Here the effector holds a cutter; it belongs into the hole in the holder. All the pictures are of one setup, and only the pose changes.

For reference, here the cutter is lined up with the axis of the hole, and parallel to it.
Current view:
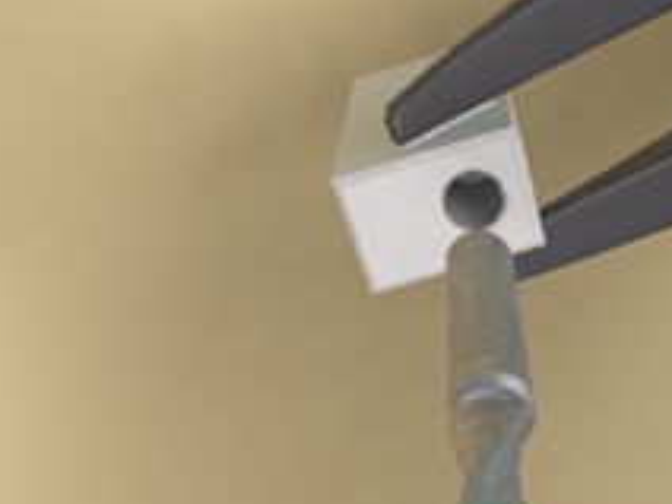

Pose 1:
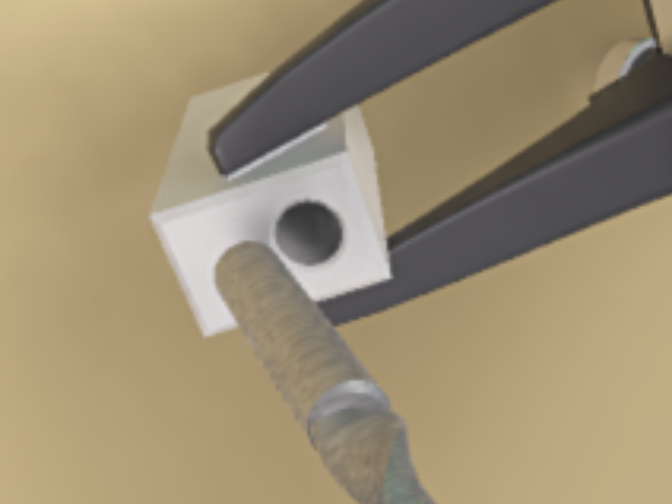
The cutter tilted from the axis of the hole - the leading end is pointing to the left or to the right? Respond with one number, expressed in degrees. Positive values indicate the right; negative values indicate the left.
-17
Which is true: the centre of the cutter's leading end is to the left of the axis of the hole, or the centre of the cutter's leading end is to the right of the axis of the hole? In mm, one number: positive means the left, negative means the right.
9
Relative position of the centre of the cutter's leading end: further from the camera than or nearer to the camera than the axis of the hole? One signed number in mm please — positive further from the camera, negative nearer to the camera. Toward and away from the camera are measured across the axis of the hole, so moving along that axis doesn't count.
2
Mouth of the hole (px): (308, 236)
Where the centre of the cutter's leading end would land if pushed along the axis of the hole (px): (250, 241)
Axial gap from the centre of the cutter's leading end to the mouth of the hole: 13 mm

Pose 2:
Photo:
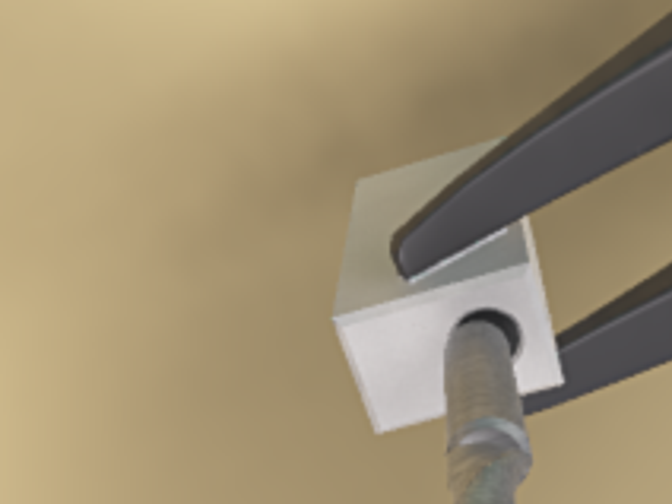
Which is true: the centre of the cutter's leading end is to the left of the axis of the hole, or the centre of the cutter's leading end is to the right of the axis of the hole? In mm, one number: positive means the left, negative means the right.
2
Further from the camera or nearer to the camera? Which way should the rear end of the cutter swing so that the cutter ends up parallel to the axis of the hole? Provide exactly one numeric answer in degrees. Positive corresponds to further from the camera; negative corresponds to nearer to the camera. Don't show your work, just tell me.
10
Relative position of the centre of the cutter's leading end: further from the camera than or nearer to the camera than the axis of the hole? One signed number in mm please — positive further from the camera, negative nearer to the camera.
1
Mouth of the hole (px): (486, 342)
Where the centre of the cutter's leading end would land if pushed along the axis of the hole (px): (476, 348)
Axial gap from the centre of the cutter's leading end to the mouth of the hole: 1 mm

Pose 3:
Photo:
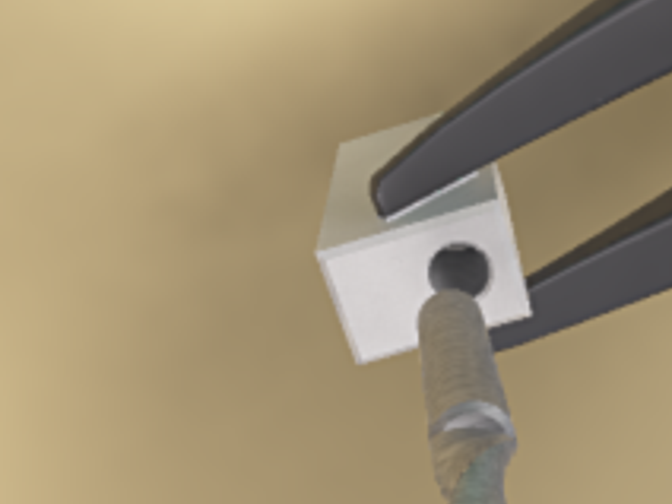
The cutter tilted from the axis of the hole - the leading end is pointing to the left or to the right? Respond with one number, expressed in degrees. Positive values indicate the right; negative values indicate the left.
-2
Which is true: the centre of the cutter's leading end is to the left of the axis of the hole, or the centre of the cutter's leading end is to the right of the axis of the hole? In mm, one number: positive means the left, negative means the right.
2
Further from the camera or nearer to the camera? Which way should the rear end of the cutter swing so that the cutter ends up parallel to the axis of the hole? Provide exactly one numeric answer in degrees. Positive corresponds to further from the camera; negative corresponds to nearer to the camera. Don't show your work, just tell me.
5
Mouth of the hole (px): (458, 274)
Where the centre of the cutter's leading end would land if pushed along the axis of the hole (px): (447, 275)
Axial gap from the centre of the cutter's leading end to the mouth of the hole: 20 mm

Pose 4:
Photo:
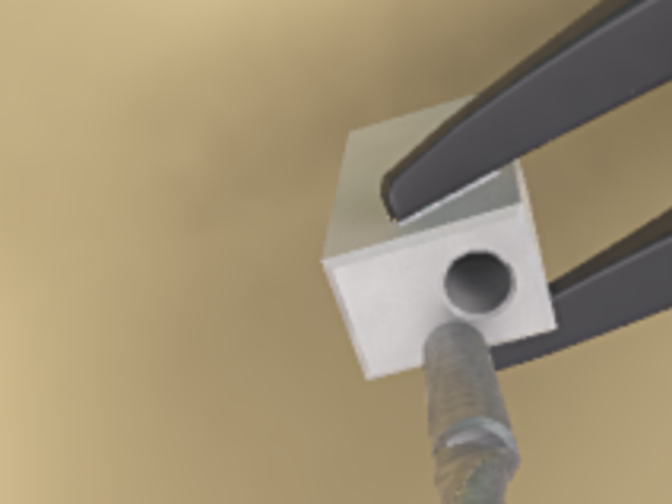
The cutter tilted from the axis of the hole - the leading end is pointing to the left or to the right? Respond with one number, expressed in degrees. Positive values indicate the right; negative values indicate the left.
-3
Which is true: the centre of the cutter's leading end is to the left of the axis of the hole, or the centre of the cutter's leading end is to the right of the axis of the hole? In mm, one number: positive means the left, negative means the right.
4
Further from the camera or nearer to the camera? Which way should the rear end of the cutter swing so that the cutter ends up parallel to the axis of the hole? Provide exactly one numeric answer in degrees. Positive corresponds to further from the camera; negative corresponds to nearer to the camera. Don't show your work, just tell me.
10
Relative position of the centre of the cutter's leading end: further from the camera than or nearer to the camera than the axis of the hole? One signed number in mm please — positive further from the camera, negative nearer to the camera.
10
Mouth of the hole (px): (477, 285)
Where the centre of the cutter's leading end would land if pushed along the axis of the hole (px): (454, 341)
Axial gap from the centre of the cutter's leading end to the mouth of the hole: 4 mm

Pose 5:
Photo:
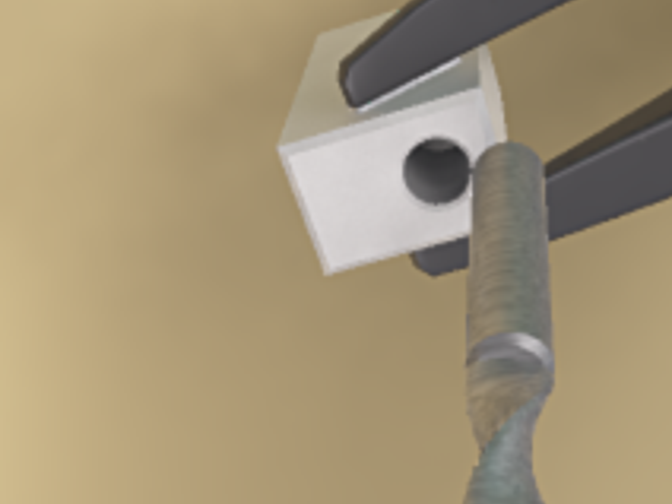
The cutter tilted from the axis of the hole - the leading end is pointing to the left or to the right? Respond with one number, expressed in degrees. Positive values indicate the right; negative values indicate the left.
3
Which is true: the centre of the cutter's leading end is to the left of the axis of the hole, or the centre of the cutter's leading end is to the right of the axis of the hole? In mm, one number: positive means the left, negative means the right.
-11
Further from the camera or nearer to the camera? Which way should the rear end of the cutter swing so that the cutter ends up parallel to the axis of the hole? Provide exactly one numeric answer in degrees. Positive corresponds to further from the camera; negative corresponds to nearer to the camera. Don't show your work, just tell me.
-8
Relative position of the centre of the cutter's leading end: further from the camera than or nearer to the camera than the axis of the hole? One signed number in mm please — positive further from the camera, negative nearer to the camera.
-3
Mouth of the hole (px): (436, 173)
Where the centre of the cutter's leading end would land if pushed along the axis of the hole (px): (505, 153)
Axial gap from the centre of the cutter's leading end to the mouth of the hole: 8 mm
